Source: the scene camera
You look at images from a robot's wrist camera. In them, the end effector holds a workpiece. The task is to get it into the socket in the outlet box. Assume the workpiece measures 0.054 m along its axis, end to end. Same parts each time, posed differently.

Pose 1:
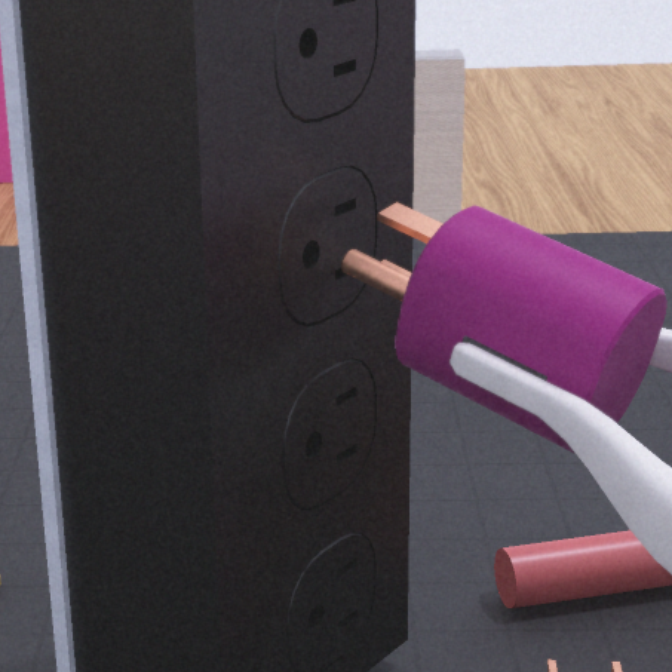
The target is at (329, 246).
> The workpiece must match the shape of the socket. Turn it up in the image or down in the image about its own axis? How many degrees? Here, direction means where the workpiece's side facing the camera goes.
up, 4°

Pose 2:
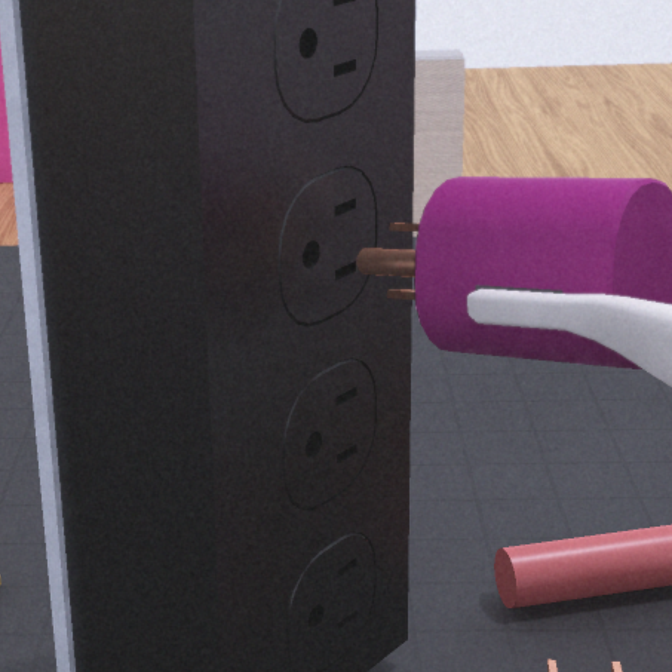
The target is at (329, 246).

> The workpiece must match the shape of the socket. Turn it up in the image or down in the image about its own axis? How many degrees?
down, 15°

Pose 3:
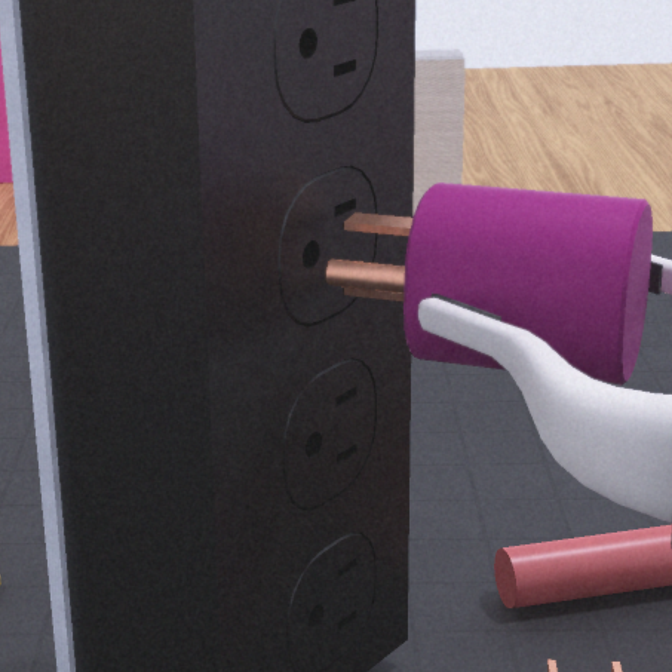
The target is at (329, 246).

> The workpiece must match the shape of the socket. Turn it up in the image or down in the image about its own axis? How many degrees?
0°

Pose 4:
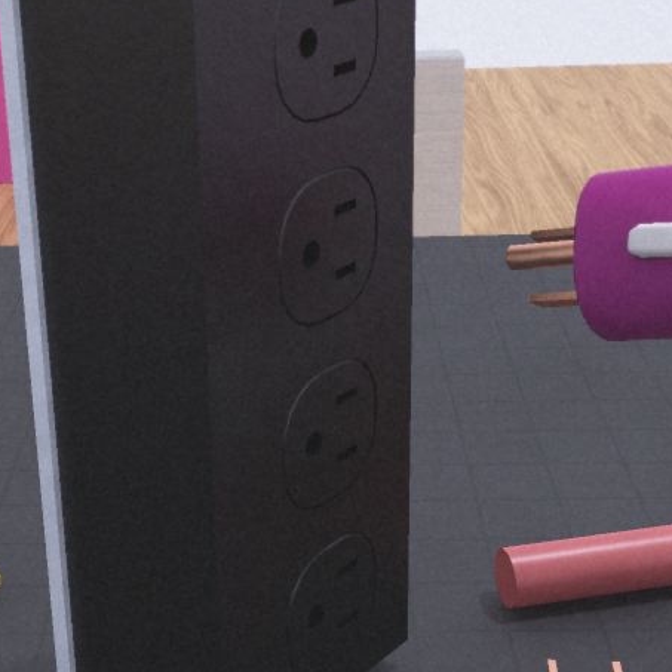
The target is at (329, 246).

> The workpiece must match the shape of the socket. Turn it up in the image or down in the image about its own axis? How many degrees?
down, 28°

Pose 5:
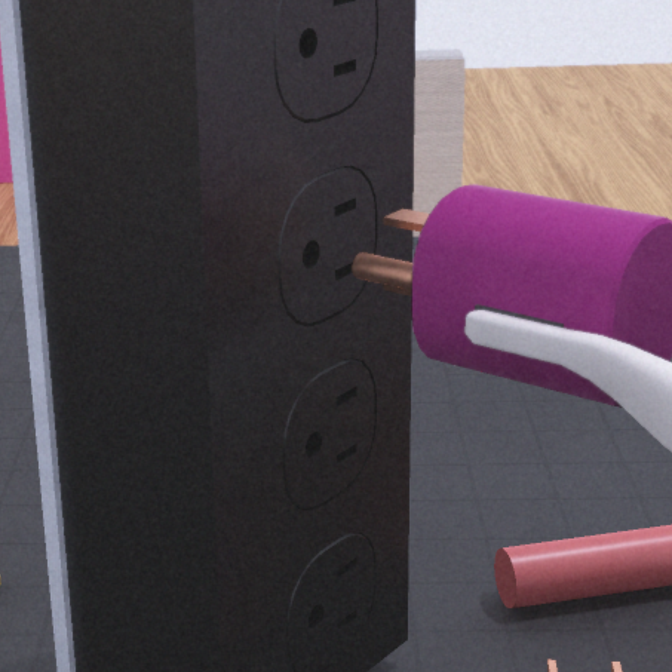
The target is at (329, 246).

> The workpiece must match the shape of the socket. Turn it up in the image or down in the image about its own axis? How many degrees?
0°

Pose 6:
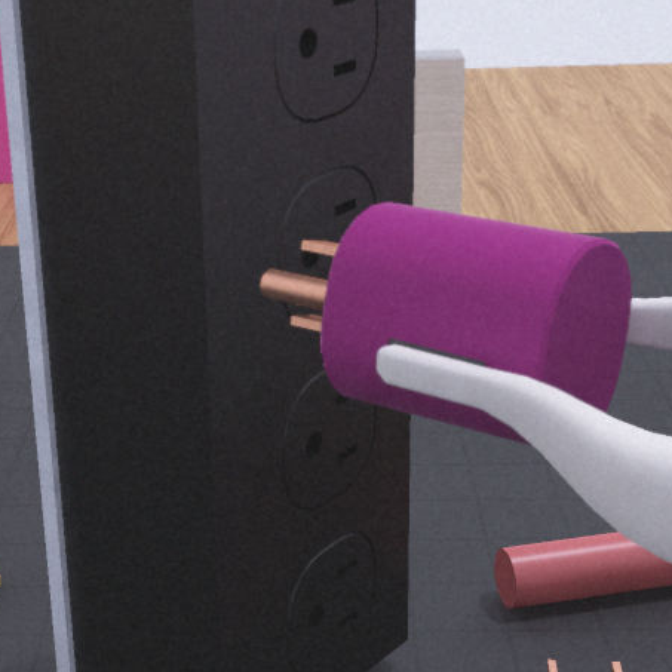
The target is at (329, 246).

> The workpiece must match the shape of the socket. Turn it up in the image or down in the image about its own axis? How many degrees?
down, 16°

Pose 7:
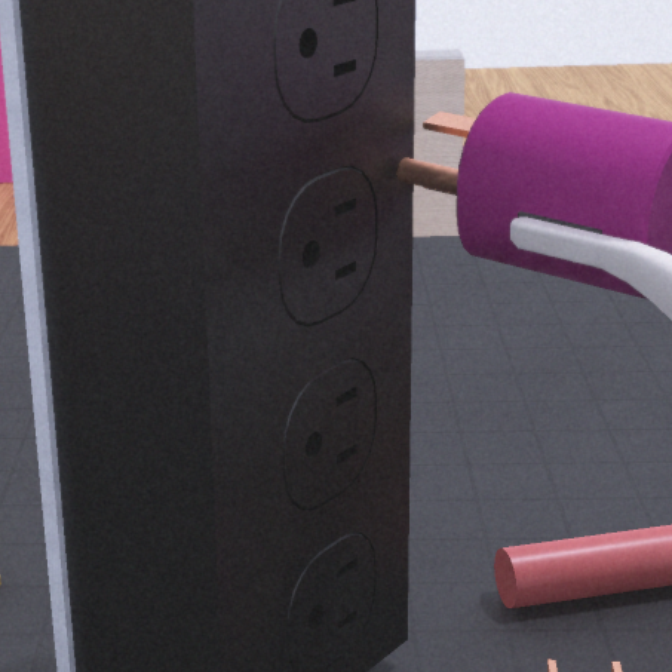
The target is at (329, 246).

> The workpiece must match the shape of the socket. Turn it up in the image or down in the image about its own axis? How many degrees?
up, 7°

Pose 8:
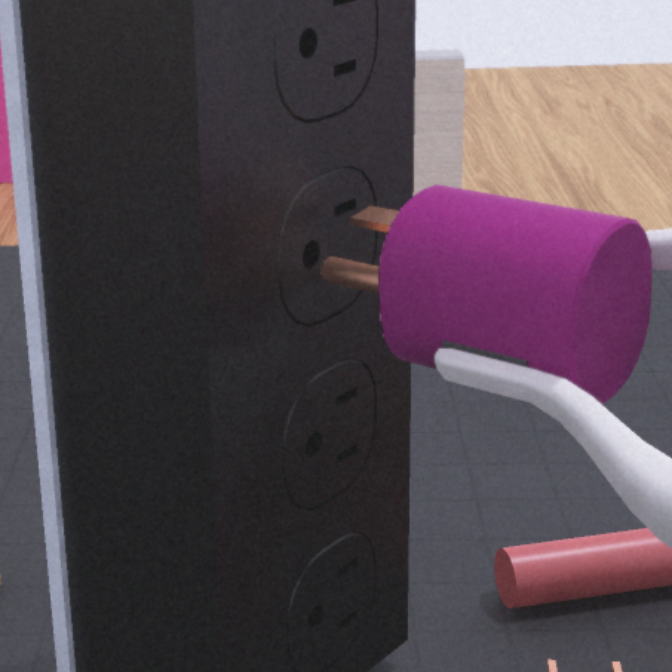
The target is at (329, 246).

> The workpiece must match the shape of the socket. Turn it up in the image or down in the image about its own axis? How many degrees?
up, 7°
